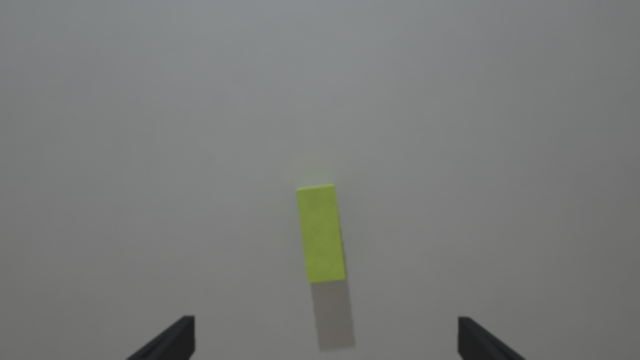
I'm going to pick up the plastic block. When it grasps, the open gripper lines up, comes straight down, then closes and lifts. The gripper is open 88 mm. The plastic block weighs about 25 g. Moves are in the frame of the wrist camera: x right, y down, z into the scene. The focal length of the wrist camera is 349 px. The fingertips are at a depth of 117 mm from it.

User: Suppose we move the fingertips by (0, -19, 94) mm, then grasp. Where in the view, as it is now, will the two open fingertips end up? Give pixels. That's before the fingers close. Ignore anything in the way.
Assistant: (251, 233) and (396, 233)

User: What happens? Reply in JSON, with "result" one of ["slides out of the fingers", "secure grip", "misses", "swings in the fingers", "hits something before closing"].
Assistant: {"result": "secure grip"}
